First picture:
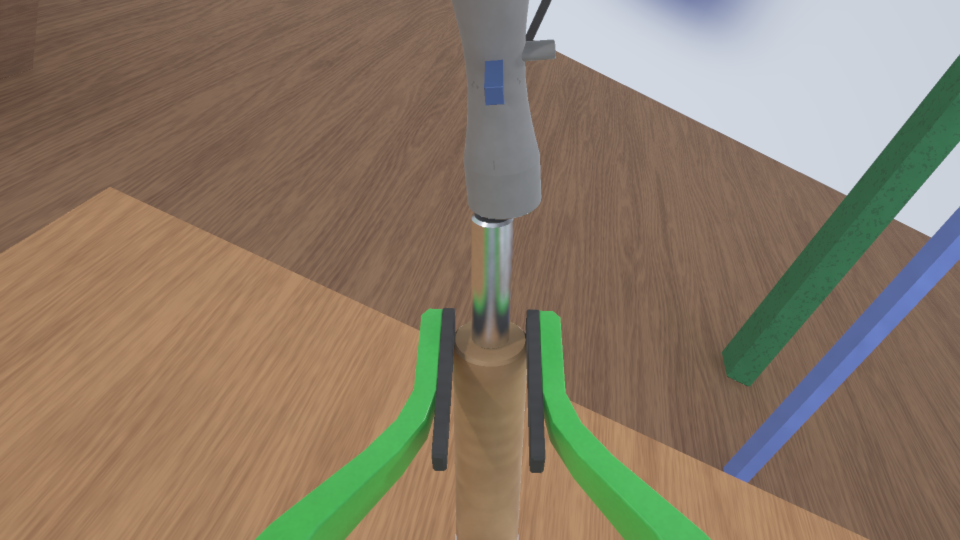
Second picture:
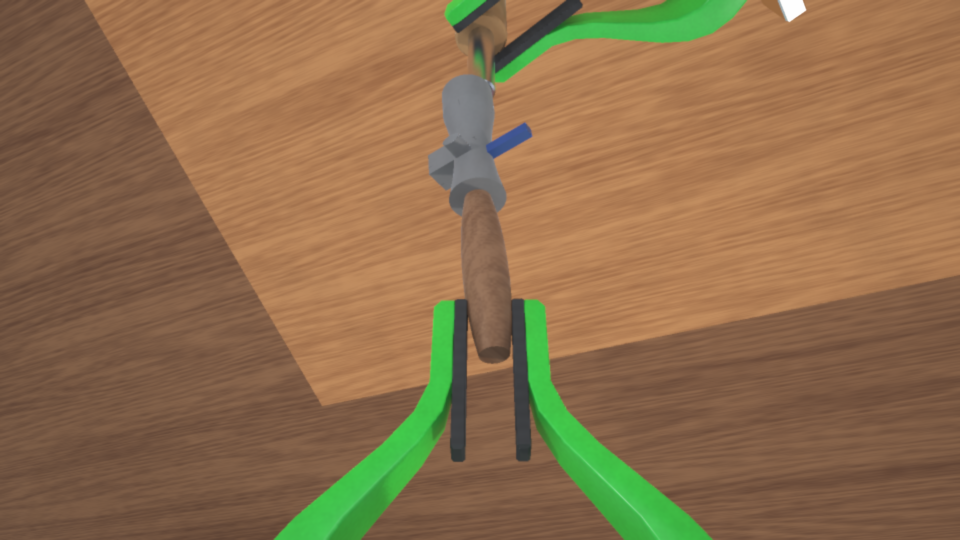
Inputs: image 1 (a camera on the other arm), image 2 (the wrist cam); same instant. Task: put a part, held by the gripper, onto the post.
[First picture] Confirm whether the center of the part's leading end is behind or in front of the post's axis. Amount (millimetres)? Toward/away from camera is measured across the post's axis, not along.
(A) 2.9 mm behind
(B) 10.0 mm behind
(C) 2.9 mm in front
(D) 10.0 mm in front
A
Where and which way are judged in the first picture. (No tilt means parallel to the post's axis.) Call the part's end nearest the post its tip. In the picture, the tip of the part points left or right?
right
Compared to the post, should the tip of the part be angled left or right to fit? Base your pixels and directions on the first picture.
Left.
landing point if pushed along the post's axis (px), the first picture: x=504, y=206
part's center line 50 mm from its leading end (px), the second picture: x=483, y=248
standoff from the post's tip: 1.0 mm
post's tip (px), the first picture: x=492, y=214
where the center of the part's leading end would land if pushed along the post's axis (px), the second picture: x=466, y=92
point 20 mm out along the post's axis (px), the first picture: x=494, y=96
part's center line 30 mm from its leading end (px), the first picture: x=492, y=17
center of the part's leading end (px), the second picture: x=466, y=94
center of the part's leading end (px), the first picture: x=504, y=201
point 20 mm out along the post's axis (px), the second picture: x=481, y=143
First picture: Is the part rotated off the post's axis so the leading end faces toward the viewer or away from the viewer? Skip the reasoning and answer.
away
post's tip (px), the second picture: x=481, y=92
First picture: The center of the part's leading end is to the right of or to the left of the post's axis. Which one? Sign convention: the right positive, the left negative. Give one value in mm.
1.9
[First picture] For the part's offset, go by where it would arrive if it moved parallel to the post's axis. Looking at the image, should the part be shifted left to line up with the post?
Yes
